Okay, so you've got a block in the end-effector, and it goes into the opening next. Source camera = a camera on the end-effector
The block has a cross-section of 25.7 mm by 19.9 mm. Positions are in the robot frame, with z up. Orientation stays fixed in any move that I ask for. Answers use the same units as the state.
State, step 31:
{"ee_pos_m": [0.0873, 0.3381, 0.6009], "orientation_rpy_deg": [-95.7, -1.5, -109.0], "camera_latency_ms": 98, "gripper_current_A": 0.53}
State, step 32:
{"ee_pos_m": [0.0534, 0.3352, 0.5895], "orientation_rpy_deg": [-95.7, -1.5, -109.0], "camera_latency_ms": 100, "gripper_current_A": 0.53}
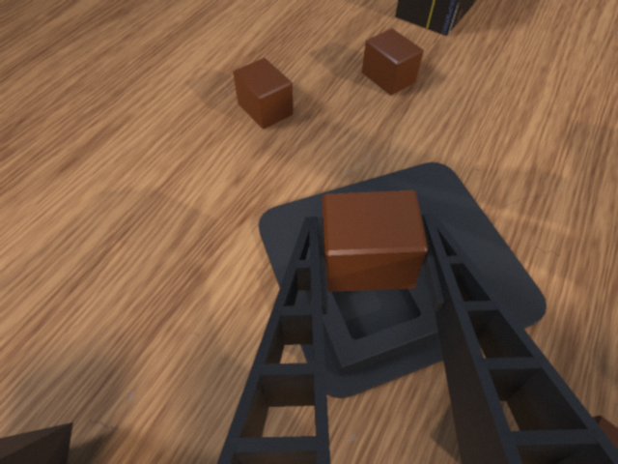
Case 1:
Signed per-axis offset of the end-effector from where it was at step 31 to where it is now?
[-0.0339, -0.0029, -0.0114]
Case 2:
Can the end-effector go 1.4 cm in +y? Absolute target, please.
[0.0534, 0.3492, 0.5895]
